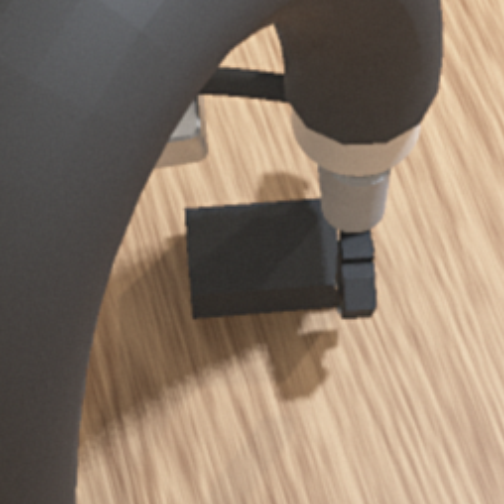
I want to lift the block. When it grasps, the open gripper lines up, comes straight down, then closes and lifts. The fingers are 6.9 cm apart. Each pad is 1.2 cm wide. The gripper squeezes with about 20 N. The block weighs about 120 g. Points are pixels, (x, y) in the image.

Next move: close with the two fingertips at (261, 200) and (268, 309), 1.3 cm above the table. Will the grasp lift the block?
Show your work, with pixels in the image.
Way in: clear.
The fingers overlap it by 1.7 cm from their tips.
Width at the pads: 5.3 cm
Once gripped, the pads press on it head-on.
Weight: about 120 g
Center of mass: (262, 257), 0.1 cm horizontally from the middle of where it's gripped
The pads can hold that.
Answer: Yes
